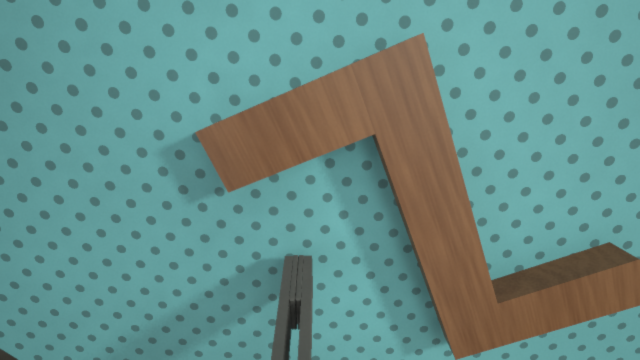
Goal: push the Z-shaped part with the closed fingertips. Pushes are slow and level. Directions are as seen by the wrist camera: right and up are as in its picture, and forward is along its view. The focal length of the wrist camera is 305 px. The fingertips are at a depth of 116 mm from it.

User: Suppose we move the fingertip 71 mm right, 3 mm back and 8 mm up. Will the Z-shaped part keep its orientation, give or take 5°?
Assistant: No.
